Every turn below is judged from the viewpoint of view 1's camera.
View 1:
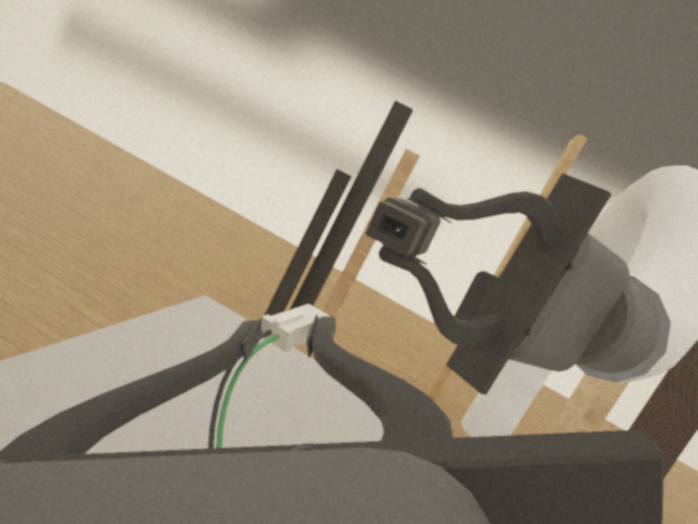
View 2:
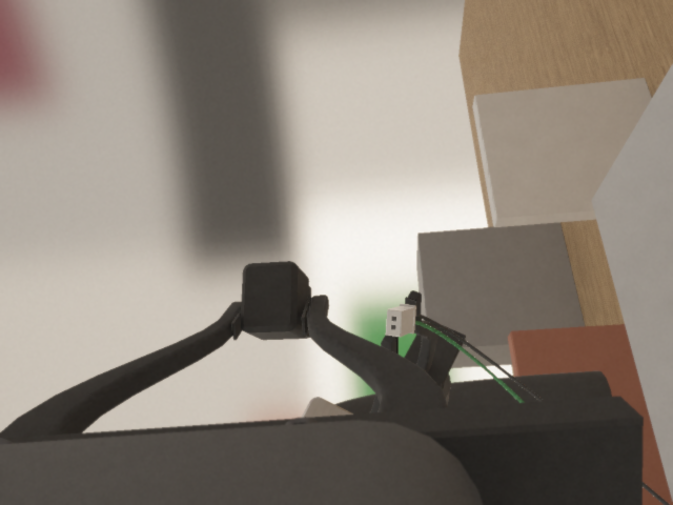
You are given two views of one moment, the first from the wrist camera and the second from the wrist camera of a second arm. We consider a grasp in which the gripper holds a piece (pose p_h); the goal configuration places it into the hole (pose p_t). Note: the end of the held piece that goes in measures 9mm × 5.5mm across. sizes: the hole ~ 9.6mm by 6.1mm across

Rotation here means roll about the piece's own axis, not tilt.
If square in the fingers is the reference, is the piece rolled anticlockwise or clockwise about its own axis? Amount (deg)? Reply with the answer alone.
16.5° clockwise
